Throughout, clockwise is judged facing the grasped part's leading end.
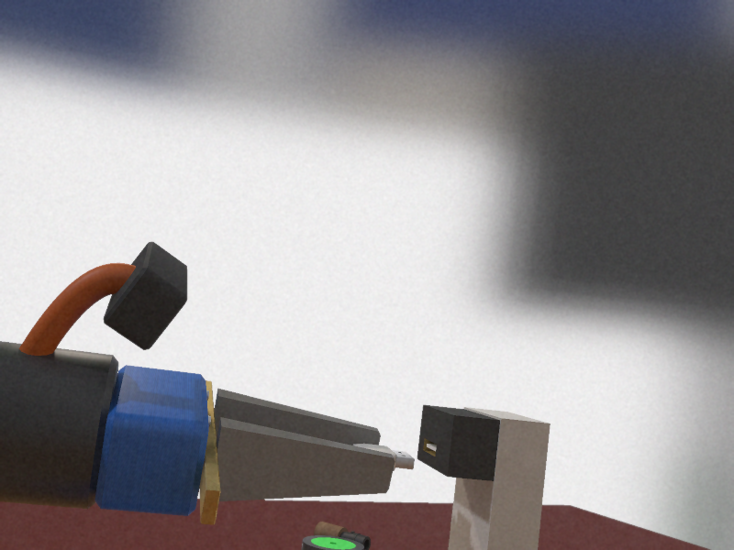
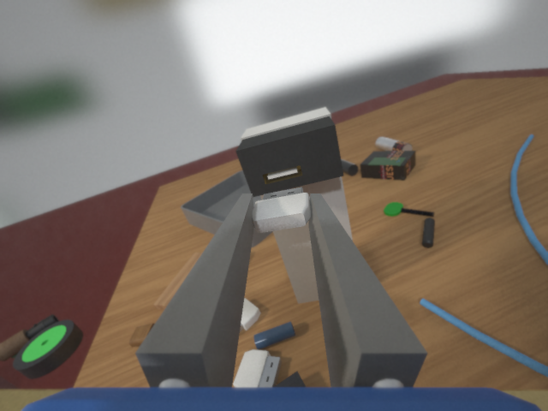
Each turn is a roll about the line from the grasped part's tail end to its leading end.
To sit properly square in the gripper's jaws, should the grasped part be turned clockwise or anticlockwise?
anticlockwise
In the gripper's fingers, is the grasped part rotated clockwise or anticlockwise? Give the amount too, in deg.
clockwise, 14 deg
